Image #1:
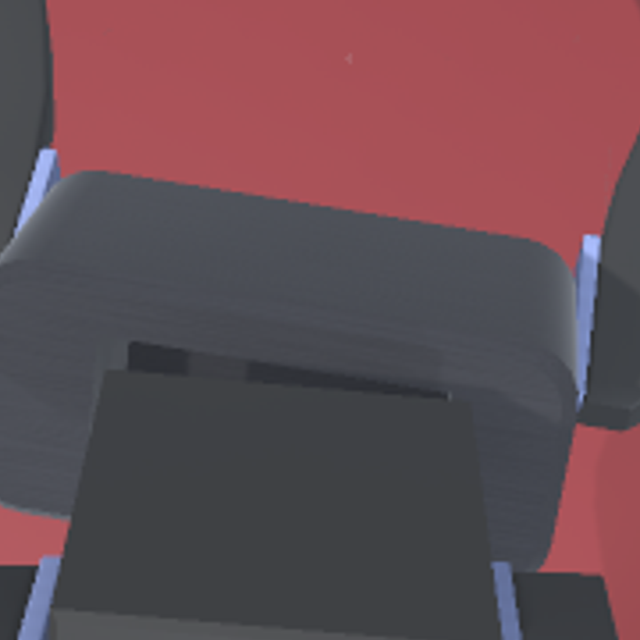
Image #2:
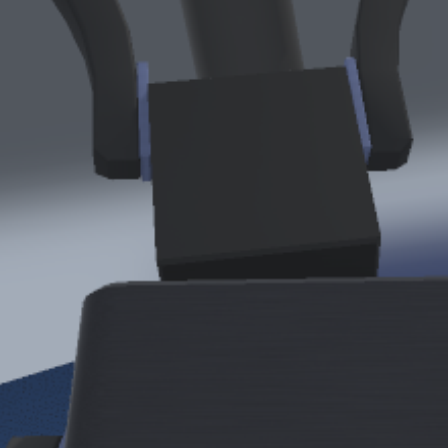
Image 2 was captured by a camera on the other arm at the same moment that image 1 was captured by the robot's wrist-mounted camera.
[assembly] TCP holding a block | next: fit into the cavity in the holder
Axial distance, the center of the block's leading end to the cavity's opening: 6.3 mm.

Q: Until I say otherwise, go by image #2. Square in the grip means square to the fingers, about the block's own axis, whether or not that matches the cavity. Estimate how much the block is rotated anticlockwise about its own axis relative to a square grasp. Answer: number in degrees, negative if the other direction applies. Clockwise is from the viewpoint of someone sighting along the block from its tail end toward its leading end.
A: -5

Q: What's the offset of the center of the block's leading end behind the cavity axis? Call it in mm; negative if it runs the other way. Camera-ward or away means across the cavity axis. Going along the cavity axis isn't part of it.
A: -2

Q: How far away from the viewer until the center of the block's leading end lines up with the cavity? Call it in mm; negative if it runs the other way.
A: 2

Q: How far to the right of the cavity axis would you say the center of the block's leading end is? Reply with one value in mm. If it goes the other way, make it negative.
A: -2

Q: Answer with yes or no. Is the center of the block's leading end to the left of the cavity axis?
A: Yes

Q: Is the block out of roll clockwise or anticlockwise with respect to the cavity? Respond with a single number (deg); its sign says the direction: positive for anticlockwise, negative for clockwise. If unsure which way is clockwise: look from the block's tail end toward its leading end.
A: 1

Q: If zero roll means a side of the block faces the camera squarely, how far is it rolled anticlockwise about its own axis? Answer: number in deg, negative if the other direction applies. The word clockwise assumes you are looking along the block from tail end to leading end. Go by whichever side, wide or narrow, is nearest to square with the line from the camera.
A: 2

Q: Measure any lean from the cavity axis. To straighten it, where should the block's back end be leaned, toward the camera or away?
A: It should be leaned toward the camera.

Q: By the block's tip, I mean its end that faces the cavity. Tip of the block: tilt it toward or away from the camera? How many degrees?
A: Away, 3°

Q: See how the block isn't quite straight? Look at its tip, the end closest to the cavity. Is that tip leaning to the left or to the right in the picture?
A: Right
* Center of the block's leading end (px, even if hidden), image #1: x=282, y=444
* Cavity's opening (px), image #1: x=265, y=430
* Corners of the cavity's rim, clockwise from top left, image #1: x=97, y=335, x=452, y=394, x=430, y=523, x=86, y=464
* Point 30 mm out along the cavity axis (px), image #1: x=213, y=591
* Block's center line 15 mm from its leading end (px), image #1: x=277, y=532
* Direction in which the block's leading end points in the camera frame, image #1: [0.01, -0.42, 0.91]
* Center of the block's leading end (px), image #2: x=271, y=276
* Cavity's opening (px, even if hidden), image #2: x=286, y=317
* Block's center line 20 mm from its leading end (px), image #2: x=258, y=179
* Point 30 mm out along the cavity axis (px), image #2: x=287, y=164
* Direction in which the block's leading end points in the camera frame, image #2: [0.13, 0.79, -0.59]
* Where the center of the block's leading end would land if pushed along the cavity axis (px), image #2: x=270, y=311
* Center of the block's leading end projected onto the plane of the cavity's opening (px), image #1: x=290, y=414
